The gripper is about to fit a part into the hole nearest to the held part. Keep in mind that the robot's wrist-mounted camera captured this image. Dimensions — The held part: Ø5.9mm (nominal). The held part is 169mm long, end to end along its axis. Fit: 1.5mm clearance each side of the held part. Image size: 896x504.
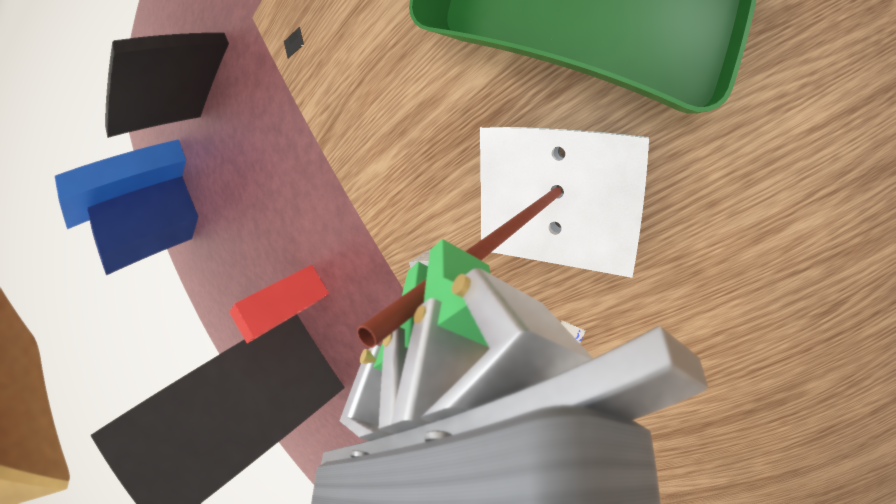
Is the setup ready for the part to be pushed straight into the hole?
Yes. It's lined up and straight, so push it straight in.
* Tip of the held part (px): (556, 192)
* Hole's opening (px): (557, 191)
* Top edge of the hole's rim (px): (557, 184)
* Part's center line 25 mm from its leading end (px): (545, 200)
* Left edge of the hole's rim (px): (550, 190)
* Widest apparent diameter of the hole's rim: 14 px
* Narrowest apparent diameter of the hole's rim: 13 px
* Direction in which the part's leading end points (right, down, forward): [0.50, -0.35, 0.79]
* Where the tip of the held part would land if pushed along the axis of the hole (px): (557, 191)
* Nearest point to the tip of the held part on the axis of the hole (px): (556, 192)
